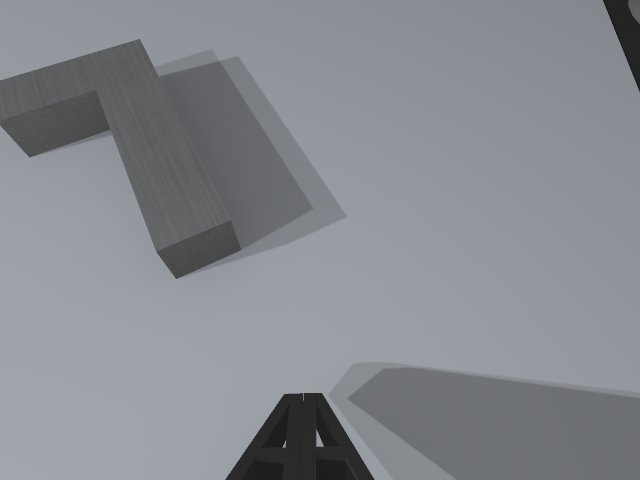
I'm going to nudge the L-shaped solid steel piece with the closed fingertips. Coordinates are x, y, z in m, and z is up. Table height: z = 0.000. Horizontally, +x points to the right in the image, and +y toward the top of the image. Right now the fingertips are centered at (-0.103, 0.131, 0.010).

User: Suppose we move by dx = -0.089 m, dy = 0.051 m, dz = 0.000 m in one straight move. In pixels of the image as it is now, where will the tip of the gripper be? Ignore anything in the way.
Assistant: (8, 222)

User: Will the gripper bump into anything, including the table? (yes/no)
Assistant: no
